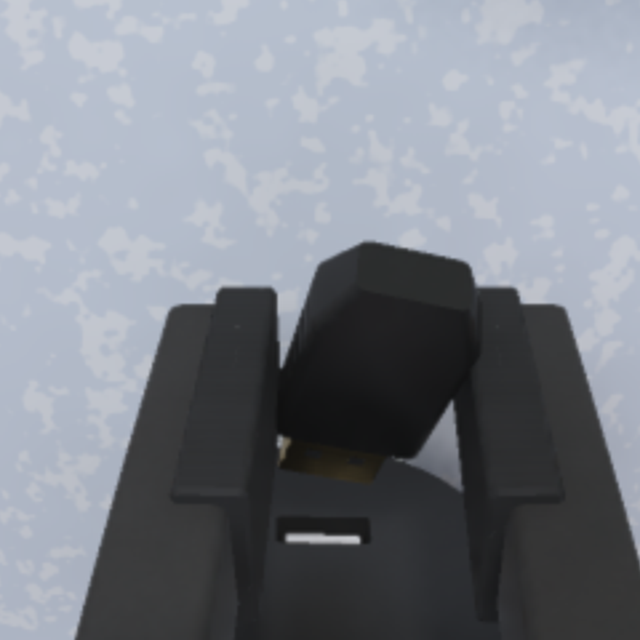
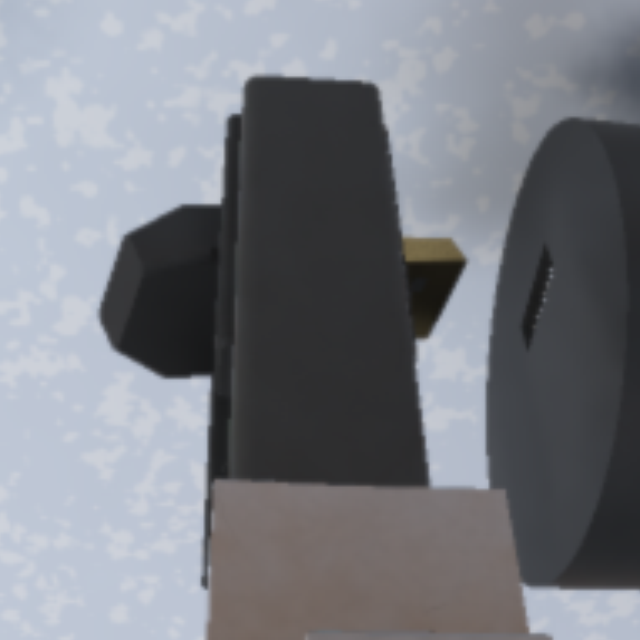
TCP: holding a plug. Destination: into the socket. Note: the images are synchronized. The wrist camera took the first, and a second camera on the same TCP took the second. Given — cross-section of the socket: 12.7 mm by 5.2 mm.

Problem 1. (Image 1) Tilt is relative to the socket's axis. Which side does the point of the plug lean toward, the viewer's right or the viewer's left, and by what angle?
The viewer's left, 11°

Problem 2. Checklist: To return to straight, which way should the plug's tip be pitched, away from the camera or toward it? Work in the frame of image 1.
The tip should be pitched 24° toward the camera.

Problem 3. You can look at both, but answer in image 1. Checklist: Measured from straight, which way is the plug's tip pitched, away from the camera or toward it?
The tip is pitched 24° away from the camera.

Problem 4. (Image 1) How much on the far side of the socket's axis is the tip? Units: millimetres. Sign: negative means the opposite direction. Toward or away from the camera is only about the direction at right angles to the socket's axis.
0

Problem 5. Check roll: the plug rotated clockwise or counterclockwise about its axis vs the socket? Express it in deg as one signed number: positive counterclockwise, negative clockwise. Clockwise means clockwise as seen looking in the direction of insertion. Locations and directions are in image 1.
-2
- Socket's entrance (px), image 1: (323, 529)
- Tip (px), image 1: (326, 462)
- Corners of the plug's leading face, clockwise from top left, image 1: (281, 438), (373, 454), (371, 485), (277, 469)
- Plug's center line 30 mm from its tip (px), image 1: (388, 332)
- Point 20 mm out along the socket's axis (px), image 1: (327, 408)
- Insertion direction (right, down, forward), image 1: [-0.05, 0.84, 0.54]
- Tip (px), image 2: (440, 288)
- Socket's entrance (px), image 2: (536, 297)
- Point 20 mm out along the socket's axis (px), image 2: (368, 282)
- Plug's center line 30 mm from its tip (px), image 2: (208, 292)
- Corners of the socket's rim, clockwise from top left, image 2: (545, 240), (553, 266), (527, 352), (520, 325)
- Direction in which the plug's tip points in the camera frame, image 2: [0.86, 0.05, 0.51]
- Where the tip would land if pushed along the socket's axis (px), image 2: (536, 297)
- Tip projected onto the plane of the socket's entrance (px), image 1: (323, 529)

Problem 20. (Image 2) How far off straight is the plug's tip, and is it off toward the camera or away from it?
26°, away from the camera

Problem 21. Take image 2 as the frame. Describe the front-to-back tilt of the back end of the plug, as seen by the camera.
Leaning toward the camera
